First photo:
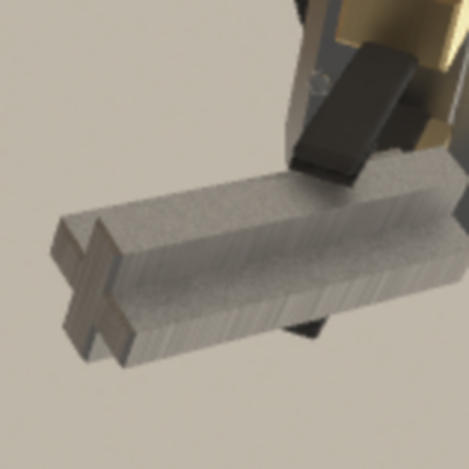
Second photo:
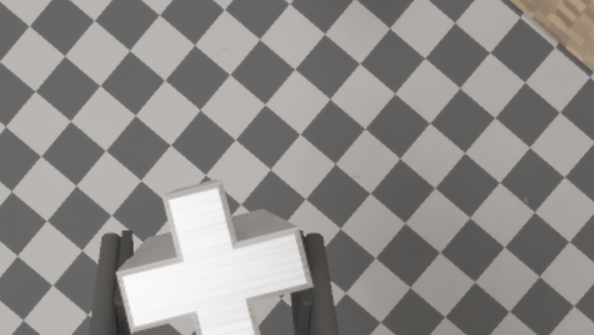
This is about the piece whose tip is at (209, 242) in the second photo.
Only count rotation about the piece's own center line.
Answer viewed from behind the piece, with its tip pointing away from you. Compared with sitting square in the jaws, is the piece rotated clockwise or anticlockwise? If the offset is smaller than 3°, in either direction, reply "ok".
anticlockwise
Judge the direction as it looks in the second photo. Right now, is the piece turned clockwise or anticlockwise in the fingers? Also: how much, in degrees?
14° anticlockwise
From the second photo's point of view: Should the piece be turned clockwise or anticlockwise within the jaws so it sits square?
clockwise
